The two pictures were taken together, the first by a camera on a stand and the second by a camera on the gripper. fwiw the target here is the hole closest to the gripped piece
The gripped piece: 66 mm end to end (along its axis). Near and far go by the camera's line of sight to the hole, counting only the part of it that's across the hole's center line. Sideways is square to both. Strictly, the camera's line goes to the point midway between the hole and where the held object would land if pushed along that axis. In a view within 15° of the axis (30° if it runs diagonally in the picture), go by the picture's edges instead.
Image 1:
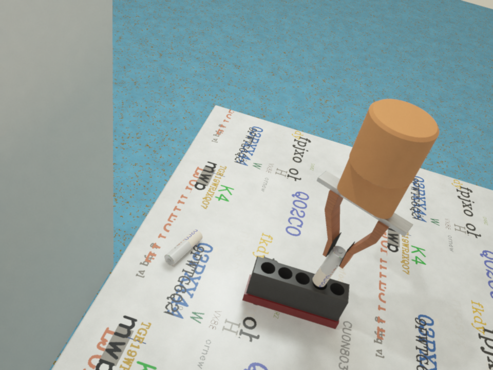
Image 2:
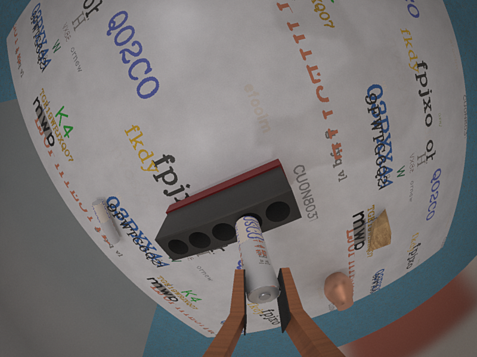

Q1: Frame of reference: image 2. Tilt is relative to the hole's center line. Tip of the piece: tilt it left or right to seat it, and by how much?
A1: Right by 6°
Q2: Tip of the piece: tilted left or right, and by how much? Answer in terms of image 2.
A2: Left by 6°
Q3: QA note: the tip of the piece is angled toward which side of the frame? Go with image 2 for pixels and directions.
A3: Left
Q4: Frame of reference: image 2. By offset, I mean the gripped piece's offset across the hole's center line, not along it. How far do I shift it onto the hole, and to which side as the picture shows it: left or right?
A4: 2.6 mm to the right
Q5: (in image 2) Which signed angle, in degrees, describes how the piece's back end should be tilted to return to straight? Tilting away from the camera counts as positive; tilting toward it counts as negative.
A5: +2°
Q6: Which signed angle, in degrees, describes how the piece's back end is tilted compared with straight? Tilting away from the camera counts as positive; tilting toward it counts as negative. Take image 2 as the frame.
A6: -2°
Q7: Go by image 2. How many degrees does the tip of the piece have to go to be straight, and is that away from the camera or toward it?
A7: 2°, toward the camera
